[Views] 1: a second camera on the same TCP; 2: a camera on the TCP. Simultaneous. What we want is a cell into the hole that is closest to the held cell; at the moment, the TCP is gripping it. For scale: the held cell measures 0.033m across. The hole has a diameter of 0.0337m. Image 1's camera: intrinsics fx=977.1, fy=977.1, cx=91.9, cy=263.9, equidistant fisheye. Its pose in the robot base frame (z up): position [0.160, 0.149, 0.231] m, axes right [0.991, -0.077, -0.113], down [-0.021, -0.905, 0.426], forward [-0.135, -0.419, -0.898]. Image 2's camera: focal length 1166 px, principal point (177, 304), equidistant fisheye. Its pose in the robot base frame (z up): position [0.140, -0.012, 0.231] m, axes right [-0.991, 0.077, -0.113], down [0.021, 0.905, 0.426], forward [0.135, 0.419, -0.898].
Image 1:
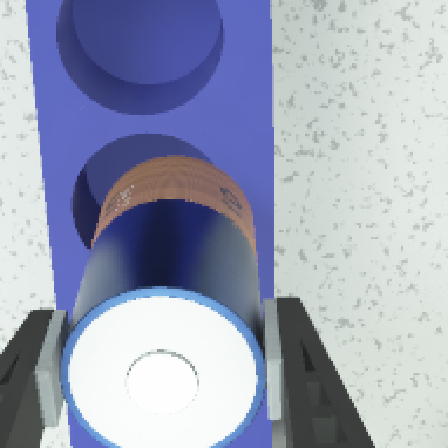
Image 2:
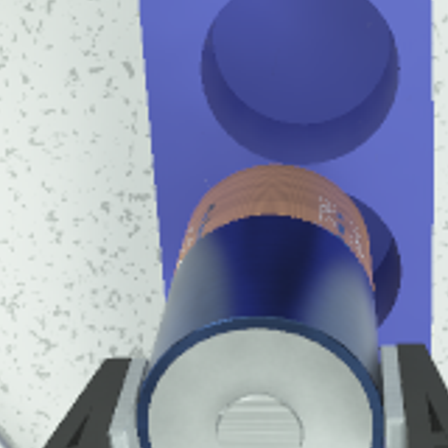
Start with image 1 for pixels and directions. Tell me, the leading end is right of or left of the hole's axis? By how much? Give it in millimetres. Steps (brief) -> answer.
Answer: Leading end at (176, 228), hole at (150, 208)
Gap along the axis ≈ 0.2 mm
Pushed straight in, it lands at (176, 228)
Its miss has a component of 28.6 px right
Scale that way ≈ 4.7 px/mm
Offset = 28.6 / 4.7 = 6.1 mm
Answer: right, 6.1 mm
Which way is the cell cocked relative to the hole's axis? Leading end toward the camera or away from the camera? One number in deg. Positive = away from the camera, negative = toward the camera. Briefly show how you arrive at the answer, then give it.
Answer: If it were straight, the cell would be seen about 23° from end-on
It's seen about 23° from end-on
Its back end leans 23 - 23 = 0°
Answer: 0
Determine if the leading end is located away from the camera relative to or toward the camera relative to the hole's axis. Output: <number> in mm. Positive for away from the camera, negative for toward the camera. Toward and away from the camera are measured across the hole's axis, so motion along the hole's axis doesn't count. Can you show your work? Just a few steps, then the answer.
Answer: Image 1: leading end at (176, 228), hole at (150, 208)
Image 2: leading end at (277, 251), hole at (308, 274)
Let g be the gap along the axis, d the offset away from image 1's camera, and s the offset to the right in image 1
s ≈ 6.1 mm
In image 1 it looks 3.3 mm out along the axis: 0.38 g + 0.92 d - 0.04 s = 3.3
In image 2 it looks -3.9 mm out along the axis: 0.4 g - 0.91 d - 0.09 s = -3.9
Solving: g = 0.2 mm, d = 3.8 mm
Answer: 3.8
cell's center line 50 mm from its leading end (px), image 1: (165, 345)
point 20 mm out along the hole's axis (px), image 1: (144, 247)
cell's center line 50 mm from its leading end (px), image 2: (263, 389)
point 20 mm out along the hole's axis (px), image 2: (306, 323)
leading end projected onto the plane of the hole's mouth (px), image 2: (277, 250)
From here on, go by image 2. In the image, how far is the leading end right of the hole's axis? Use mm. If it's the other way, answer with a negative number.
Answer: -5.8
